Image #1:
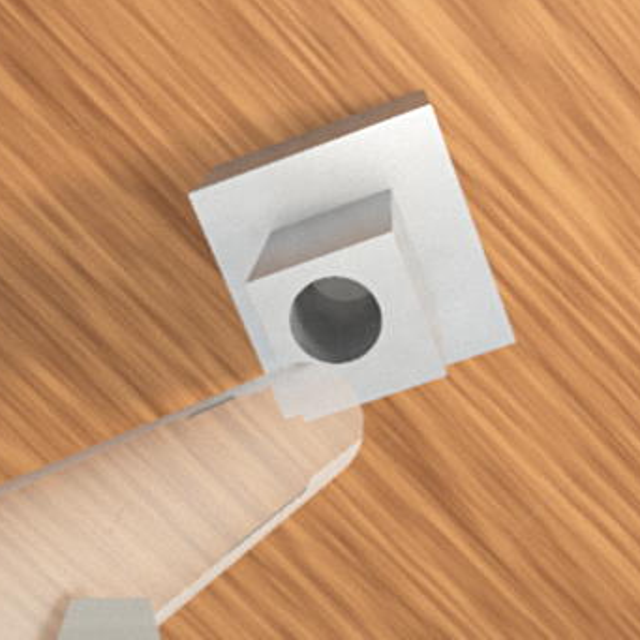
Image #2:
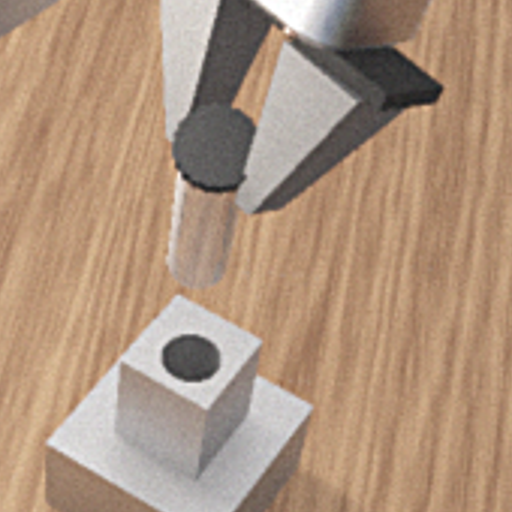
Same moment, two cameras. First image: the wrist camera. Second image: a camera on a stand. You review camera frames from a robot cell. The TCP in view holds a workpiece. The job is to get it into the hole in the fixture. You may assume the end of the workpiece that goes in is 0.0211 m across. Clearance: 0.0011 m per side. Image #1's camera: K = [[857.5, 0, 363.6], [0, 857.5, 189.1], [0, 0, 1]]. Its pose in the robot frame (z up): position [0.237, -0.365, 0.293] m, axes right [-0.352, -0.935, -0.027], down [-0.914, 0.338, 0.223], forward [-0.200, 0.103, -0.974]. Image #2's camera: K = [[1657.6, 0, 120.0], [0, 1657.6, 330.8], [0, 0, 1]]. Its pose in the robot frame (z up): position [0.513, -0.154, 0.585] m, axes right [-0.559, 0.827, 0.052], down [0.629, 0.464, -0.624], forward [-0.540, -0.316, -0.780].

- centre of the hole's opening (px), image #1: (335, 320)
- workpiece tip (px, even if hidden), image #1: (309, 419)
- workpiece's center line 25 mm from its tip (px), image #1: (249, 456)
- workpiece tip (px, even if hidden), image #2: (197, 261)
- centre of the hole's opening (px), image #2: (191, 358)
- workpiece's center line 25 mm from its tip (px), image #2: (201, 236)
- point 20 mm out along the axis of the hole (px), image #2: (195, 324)
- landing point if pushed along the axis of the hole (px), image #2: (183, 365)
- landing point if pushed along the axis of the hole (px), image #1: (330, 303)
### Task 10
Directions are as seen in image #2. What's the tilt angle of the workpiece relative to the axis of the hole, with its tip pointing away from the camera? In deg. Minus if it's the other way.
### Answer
22
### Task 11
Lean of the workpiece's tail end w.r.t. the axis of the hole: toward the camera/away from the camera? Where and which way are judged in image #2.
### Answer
toward
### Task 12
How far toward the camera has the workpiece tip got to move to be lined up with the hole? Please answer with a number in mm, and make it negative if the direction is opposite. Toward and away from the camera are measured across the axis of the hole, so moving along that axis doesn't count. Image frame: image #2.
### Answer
-3.9
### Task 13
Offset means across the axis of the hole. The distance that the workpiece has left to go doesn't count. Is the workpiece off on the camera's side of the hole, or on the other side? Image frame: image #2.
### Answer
the camera's side
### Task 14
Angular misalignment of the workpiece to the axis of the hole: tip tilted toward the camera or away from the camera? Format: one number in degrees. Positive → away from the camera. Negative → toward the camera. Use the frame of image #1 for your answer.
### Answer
12
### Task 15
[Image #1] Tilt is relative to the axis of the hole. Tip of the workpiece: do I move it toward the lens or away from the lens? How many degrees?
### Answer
Toward the lens, 12°
